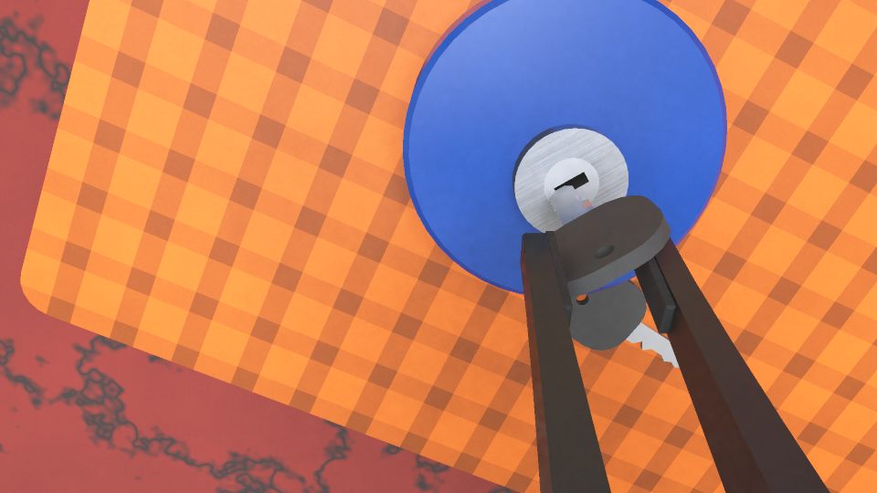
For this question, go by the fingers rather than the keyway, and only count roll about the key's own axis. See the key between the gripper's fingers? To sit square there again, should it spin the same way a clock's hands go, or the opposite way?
It should spin the same way as a clock's hands, by 31°.

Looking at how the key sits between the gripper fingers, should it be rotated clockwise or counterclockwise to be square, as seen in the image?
Clockwise

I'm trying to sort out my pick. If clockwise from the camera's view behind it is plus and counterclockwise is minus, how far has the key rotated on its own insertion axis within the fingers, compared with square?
-31°

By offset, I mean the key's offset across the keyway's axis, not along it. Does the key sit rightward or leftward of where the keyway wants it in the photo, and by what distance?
Leftward, 2.2 mm

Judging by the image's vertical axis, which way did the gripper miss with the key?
Down

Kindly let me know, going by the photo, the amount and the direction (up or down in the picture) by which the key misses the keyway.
Down, 1.8 mm
